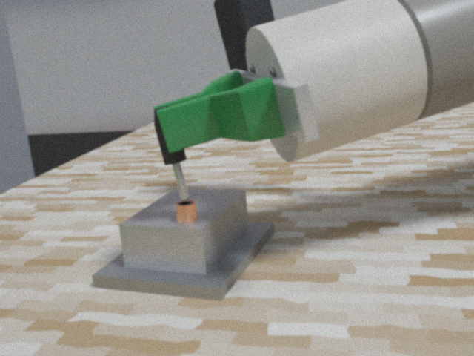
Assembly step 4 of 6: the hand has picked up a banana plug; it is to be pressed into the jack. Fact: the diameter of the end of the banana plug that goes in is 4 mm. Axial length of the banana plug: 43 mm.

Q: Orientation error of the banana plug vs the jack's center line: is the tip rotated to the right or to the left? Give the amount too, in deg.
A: 8° right

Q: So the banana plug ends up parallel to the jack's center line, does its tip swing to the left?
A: Yes

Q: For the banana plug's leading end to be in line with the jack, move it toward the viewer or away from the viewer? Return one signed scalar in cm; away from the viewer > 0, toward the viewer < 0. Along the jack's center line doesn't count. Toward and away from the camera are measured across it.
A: +0.15

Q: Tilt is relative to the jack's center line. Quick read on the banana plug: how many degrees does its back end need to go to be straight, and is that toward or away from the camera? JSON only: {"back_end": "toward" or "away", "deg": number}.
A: {"back_end": "toward", "deg": 4}

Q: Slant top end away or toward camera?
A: toward
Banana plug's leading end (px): (185, 199)
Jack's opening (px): (185, 203)
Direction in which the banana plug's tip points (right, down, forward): [0.23, 0.95, 0.19]
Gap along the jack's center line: 0.23 cm
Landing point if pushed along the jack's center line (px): (185, 204)
